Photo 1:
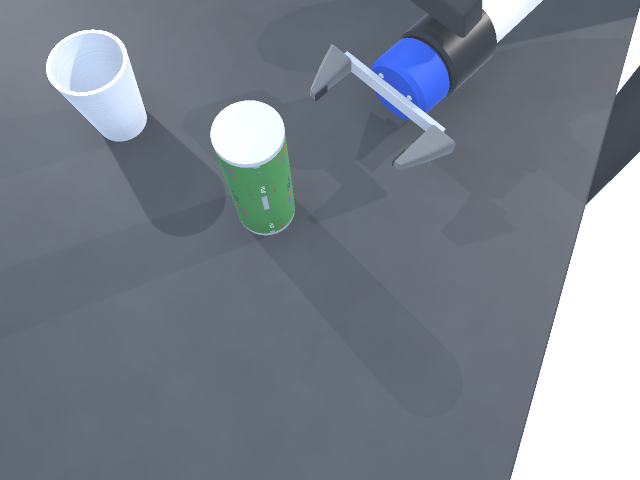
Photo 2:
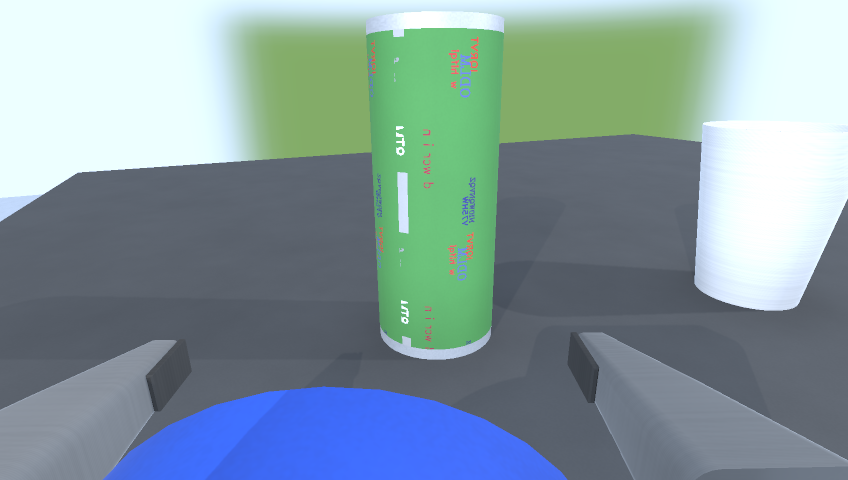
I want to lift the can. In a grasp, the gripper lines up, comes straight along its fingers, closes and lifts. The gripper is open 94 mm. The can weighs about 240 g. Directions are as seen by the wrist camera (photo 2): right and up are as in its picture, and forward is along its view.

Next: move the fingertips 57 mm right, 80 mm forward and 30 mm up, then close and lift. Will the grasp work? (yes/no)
no

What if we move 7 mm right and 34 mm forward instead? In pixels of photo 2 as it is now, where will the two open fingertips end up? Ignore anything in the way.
(266, 327) and (556, 322)

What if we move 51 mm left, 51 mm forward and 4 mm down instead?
(119, 331) and (381, 326)

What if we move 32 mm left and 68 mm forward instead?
(197, 311) and (434, 307)

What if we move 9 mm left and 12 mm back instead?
(120, 368) and (545, 360)

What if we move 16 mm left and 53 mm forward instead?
(221, 318) and (479, 313)

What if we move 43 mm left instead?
(16, 354) and (397, 348)
